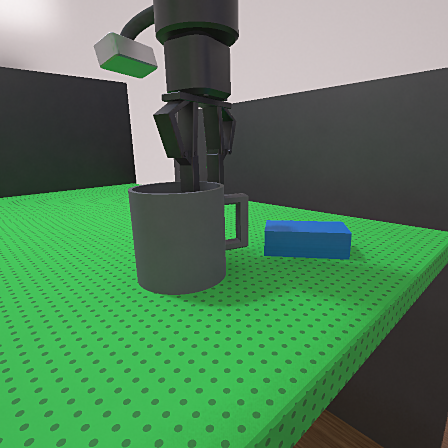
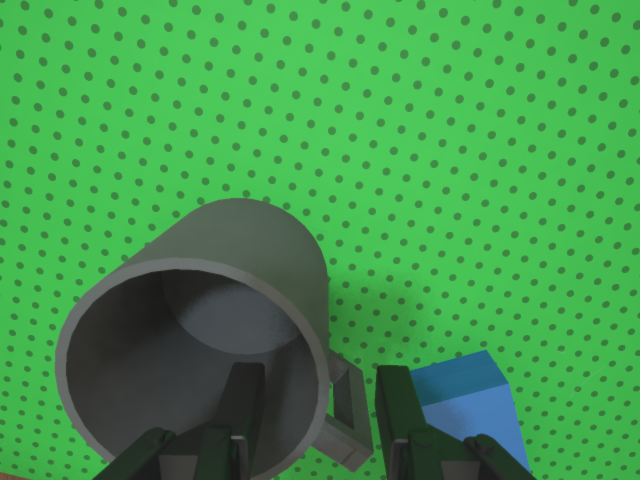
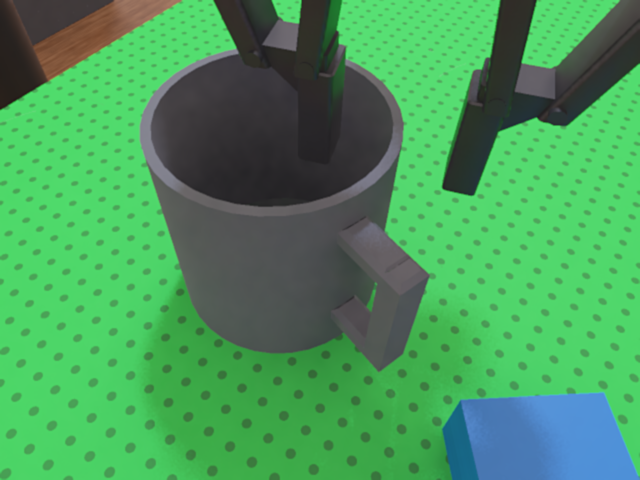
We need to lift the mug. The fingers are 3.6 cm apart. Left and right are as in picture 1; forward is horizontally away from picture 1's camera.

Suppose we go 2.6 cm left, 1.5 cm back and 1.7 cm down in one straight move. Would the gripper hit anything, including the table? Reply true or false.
true
